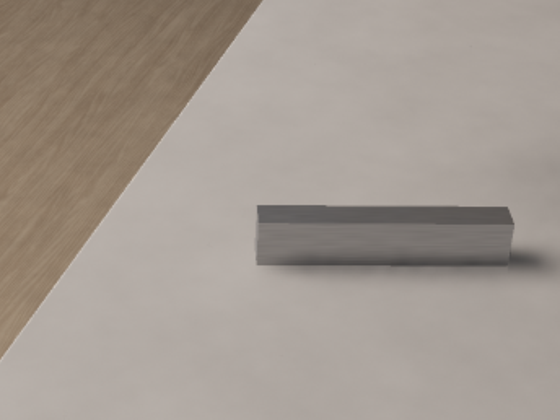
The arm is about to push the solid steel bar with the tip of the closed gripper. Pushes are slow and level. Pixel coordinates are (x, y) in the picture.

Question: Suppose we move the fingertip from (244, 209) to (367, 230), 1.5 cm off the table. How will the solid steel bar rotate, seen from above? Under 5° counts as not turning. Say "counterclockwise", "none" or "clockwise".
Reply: counterclockwise
